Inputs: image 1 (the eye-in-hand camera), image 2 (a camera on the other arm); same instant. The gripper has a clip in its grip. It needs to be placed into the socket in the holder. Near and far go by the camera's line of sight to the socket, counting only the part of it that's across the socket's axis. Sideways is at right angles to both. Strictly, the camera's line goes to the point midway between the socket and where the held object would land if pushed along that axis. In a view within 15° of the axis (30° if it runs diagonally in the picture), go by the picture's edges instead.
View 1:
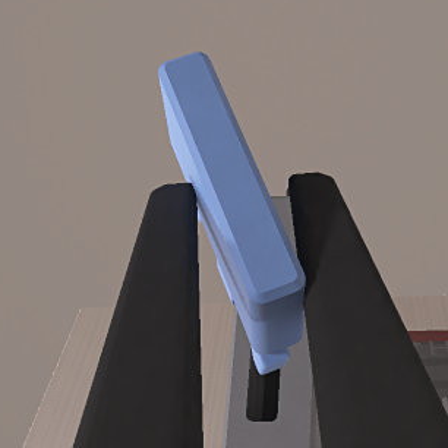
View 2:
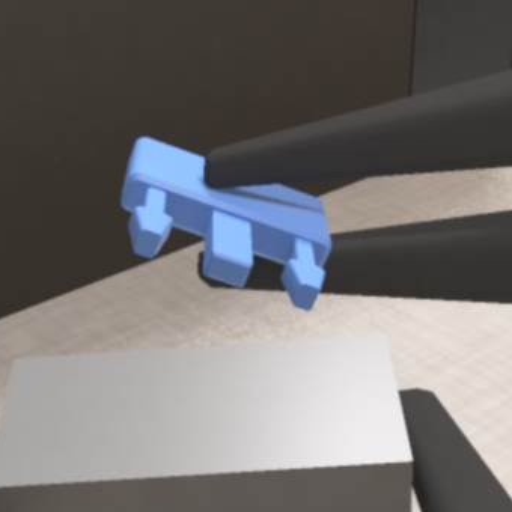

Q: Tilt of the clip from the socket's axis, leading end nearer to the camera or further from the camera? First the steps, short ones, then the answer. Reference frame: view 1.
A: Leading end at (238, 282)
30 mm back along its center line: (230, 198)
If it were straight, that would be at (204, 198)
The difference has a component of 8.2 px nearer to the camera
At about 6.31 px/mm, that's 8.2 / 6.31 = 1.3 mm
Its back end leans asin(1.3 / 30) = 2° that way, so its leading end points further from the camera
Answer: Further
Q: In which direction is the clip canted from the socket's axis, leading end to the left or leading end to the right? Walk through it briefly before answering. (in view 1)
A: Leading end at (238, 282)
30 mm back along its center line: (230, 198)
If it were straight, that would be at (204, 198)
The difference has a component of 23.8 px to the right
At about 7.21 px/mm, that's 23.8 / 7.21 = 3.3 mm
Its back end leans asin(3.3 / 30) = 6° that way, so its leading end points to the left
Answer: Left
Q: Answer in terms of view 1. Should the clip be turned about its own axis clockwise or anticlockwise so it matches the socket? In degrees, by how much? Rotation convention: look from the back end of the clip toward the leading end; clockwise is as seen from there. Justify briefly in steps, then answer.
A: Across its leading end, its midline runs from (225, 287) to (251, 277)
Matched to the socket, that would run from (224, 281) to (252, 283)
So it's rolled about 25° anticlockwise
Answer: 25° clockwise
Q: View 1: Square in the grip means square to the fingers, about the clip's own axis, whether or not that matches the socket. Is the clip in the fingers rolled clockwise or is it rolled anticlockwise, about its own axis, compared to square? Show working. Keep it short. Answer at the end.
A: Across its leading end, its midline runs from (225, 287) to (251, 277)
Square in the fingers, that would run from (224, 283) to (252, 281)
So it's rolled about 17° anticlockwise
Answer: Anticlockwise
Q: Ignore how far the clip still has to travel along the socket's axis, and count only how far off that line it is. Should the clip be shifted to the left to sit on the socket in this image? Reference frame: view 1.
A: No
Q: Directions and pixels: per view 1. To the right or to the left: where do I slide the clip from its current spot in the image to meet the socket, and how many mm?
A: To the right, 2.1 mm
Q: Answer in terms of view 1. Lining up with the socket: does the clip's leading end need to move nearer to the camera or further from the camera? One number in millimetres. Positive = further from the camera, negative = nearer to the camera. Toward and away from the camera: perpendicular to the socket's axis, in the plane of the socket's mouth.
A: 2.8
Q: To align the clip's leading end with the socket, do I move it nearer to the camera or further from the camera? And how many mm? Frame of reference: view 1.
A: 2.8 mm further
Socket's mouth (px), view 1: (267, 323)
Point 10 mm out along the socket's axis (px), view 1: (260, 303)
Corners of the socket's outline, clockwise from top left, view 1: (259, 234), (288, 234), (277, 422), (245, 421)
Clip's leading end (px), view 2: (227, 270)
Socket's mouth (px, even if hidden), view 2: (206, 380)
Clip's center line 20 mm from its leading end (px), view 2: (227, 223)
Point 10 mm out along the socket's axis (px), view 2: (206, 340)
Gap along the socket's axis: 28.0 mm
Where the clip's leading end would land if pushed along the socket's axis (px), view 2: (229, 374)
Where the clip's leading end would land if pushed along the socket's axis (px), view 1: (262, 341)
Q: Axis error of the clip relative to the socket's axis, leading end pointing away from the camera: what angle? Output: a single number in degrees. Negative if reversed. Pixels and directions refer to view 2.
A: -7
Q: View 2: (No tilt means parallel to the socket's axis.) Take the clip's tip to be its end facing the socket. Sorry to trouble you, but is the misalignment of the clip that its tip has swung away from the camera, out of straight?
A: No
